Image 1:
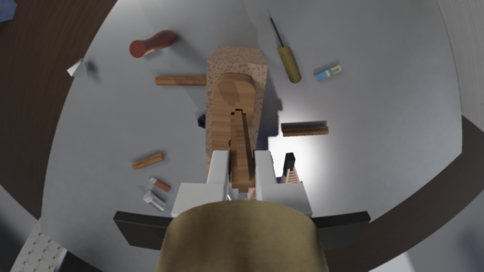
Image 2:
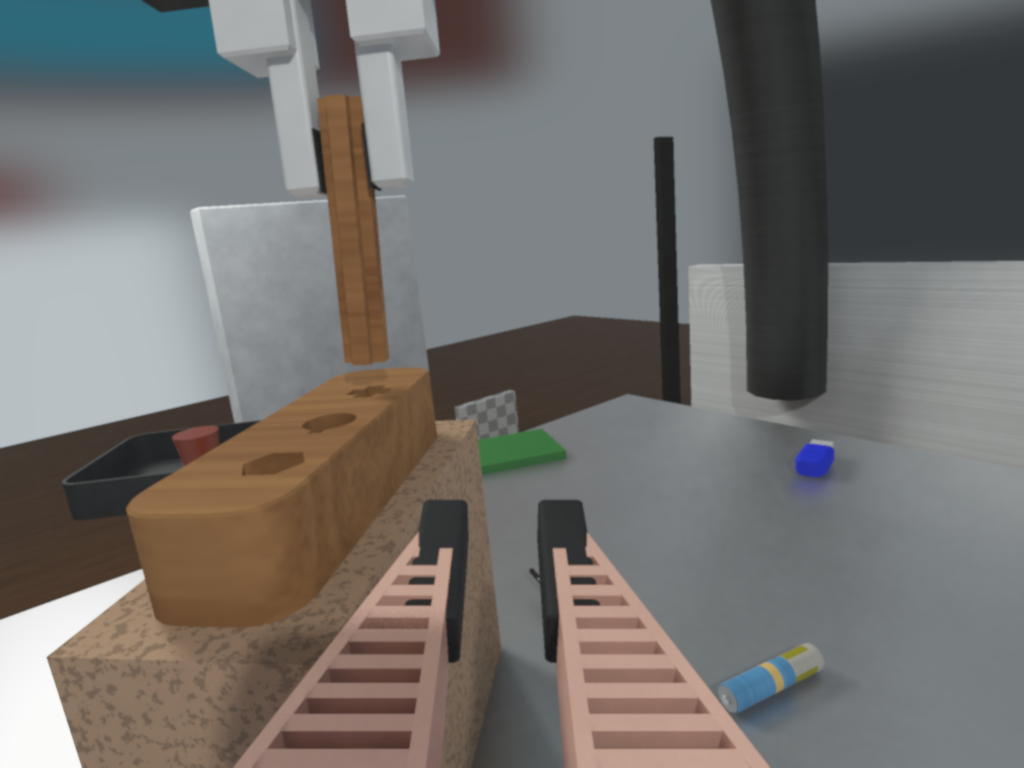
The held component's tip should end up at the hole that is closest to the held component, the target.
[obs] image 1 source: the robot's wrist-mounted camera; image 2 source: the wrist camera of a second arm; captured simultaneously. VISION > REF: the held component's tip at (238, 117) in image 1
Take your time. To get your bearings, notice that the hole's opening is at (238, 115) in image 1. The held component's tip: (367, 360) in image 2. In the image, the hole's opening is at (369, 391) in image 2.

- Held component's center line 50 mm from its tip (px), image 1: (240, 152)
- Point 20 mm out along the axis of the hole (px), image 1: (238, 126)
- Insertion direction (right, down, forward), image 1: [0.00, -0.53, 0.85]
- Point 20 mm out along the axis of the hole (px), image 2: (360, 331)
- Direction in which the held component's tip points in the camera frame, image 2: [0.04, 0.97, 0.26]
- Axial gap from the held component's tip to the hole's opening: 9.8 mm
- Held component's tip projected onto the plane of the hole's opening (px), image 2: (371, 389)
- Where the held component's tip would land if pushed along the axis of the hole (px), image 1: (238, 112)
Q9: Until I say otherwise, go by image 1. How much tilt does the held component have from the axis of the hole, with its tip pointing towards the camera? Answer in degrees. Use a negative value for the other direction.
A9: 0
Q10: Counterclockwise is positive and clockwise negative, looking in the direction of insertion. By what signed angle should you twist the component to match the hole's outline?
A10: -5°
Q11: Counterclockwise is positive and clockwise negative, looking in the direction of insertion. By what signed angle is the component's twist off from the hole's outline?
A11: +5°
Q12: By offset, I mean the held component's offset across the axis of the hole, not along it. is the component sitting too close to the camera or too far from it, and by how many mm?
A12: too close to the camera, 3.1 mm
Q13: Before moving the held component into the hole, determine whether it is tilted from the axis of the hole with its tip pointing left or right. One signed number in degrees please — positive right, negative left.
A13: -3
